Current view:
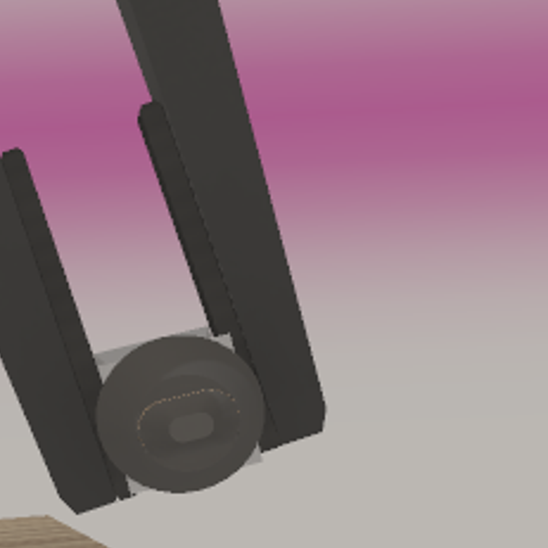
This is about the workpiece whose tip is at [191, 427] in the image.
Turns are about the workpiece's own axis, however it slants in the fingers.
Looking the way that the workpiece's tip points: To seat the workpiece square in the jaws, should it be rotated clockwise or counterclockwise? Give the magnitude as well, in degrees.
4.6° clockwise
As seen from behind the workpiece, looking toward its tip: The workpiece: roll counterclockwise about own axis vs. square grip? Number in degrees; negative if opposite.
4.6
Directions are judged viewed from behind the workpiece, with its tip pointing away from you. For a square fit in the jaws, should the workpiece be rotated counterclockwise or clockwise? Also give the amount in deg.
4.6° clockwise
